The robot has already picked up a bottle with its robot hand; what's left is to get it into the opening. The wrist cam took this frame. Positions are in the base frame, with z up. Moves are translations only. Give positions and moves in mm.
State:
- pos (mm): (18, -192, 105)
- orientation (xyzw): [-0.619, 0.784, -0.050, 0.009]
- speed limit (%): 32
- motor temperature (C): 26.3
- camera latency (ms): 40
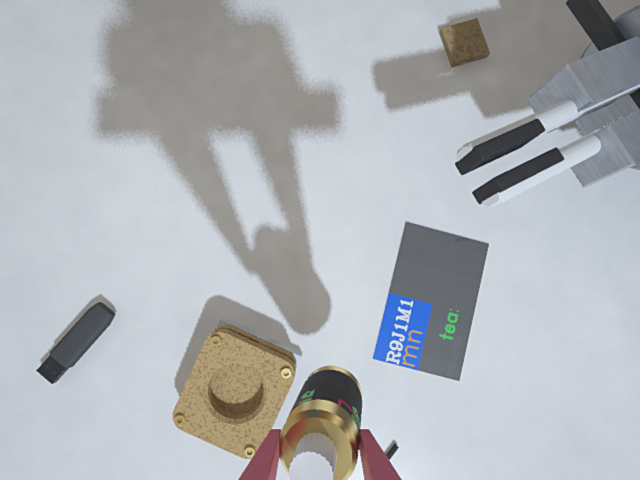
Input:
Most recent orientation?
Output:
[-0.619, 0.784, -0.050, 0.009]
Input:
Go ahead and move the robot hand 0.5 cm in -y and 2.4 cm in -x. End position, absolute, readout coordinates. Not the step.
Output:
(-6, -197, 105)
